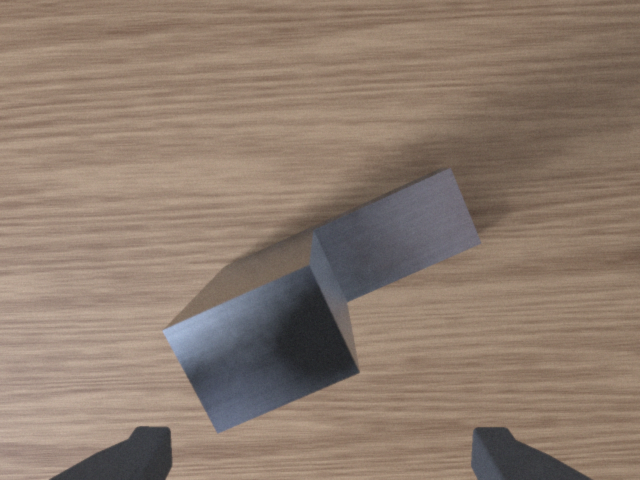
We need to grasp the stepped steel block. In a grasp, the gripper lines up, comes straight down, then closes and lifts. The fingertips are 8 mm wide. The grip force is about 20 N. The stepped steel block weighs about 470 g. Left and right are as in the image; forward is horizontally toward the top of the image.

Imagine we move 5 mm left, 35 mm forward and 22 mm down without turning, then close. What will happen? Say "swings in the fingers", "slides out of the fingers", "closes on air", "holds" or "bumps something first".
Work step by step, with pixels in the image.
Open fingertips: [174, 276] and [433, 276]
Their height above the table: 31 mm
Way in: clear.
The fingers overlap it by 29 mm from their tips.
Width at the pads: 33 mm
Once gripped, the pads press on it about 10° from head-on.
Weight: about 470 g
Center of mass: [302, 291], 11 mm horizontally from the middle of where it's gripped
The pads can hold that.
Answer: holds

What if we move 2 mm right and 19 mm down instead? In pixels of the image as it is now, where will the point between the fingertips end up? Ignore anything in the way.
[330, 404]
